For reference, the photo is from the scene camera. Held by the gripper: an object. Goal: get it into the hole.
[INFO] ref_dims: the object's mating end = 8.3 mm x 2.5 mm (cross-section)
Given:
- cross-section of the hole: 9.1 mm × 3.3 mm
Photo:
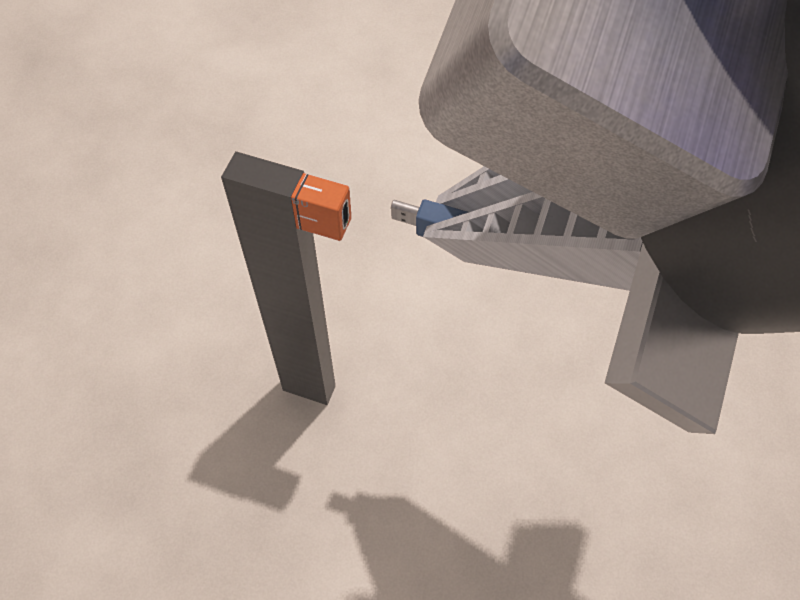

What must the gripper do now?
Tilt the object's rear end 2.1° to the near side, pivoting on its tip. Twist it 10.6° clockwise, as seen from its rear end. Shift the object 4.6 mm toward the bottom of the picture and 1.2 mm to the far side. Then slide it straight in.
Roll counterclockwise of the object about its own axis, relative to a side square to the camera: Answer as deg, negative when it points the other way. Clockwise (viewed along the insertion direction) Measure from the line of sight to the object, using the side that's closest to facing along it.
-23.3
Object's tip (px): (392, 209)
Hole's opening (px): (345, 214)
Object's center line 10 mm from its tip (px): (430, 220)
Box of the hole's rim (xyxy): [342, 201, 348, 227]
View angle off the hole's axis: 75.9°
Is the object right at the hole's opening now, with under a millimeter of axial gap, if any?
No
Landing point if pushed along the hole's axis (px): (349, 196)
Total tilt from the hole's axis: 2.1°
